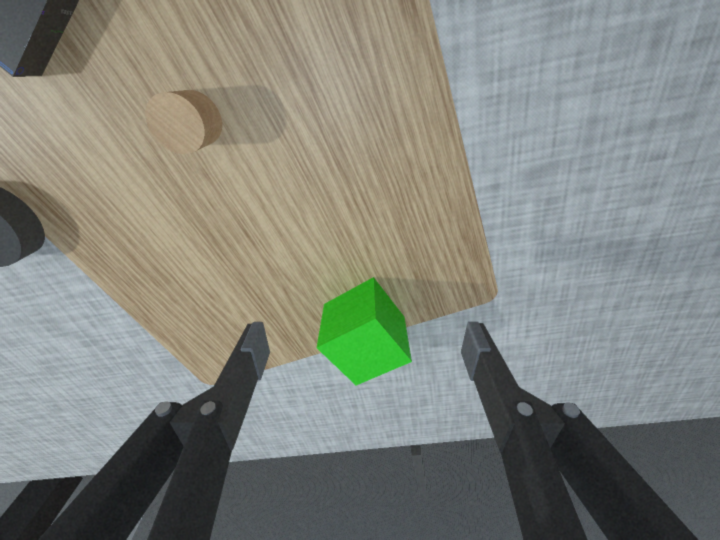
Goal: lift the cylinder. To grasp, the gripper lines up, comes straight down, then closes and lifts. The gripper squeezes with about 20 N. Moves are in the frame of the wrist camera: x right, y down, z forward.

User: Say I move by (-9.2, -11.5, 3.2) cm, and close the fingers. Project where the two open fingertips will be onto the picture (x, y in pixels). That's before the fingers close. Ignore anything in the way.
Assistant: (123, 124) and (283, 122)

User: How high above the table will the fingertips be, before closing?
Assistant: 1.1 cm

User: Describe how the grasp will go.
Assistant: It's held firmly, and lifts cleanly.

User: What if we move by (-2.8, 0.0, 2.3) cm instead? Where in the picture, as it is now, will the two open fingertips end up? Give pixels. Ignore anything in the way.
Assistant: (229, 328) and (398, 327)

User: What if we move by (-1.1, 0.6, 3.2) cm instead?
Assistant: (265, 335) and (426, 335)

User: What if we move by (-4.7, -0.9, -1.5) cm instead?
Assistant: (144, 323) and (362, 323)

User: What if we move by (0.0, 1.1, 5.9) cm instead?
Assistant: (293, 334) and (433, 334)
